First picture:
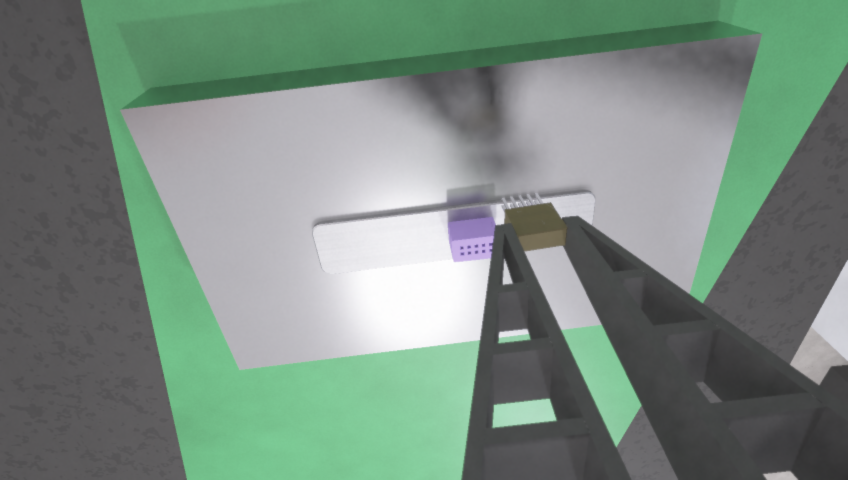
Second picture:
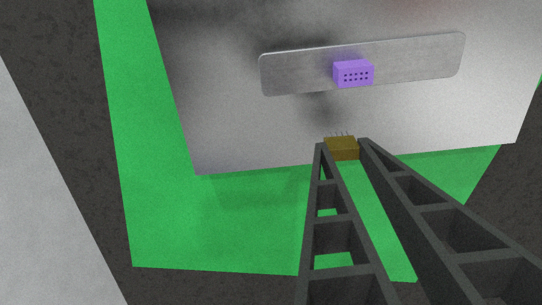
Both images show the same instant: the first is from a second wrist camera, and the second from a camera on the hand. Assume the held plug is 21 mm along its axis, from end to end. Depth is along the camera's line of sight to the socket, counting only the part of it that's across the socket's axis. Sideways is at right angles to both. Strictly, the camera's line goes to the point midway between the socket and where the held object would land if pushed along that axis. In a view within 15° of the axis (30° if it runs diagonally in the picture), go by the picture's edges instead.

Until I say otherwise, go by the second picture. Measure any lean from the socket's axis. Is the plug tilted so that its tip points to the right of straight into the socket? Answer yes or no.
yes
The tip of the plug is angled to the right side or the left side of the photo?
It is angled to the right side.
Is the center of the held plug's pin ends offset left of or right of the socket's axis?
Left
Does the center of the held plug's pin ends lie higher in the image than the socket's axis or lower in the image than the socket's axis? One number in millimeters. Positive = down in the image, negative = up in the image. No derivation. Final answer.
25.4
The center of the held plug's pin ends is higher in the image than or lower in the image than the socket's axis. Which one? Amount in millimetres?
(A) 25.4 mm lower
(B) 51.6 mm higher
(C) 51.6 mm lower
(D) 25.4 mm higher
A
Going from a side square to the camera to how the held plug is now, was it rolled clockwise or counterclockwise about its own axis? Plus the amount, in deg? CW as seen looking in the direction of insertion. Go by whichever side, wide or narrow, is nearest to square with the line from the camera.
19° clockwise
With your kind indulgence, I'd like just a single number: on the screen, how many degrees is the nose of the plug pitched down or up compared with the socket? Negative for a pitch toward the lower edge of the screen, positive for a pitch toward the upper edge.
-3°
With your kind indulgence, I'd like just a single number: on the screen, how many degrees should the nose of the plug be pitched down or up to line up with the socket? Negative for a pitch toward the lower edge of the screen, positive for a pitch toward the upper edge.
+3°
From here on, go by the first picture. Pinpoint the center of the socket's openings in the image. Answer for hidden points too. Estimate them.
(476, 249)
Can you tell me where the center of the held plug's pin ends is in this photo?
(519, 199)
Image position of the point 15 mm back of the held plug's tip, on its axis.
(535, 228)
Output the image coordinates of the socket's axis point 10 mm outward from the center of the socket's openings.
(481, 266)
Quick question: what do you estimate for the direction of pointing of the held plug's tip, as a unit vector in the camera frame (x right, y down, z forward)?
[-0.14, -0.60, 0.79]
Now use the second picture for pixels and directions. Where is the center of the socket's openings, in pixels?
(356, 77)
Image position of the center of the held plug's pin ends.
(335, 134)
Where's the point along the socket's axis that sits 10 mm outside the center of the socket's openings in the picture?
(362, 83)
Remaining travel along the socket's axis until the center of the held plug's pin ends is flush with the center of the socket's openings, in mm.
11.2 mm
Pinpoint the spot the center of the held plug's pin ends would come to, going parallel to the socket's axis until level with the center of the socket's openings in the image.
(330, 124)
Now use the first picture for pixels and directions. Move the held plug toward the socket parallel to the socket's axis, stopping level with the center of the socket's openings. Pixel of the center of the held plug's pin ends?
(510, 183)
